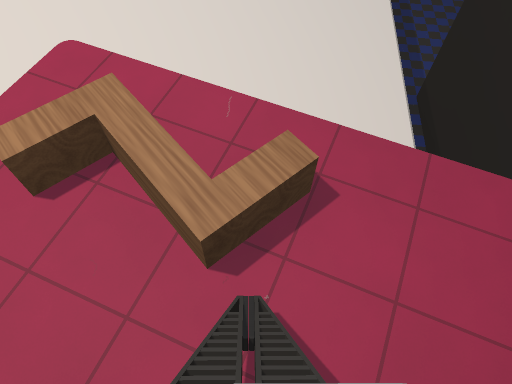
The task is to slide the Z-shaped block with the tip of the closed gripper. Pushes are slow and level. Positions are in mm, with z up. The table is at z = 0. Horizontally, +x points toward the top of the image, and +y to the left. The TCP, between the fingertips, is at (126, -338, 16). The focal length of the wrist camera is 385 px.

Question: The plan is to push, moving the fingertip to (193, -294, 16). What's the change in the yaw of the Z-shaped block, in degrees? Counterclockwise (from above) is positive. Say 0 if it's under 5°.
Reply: 0
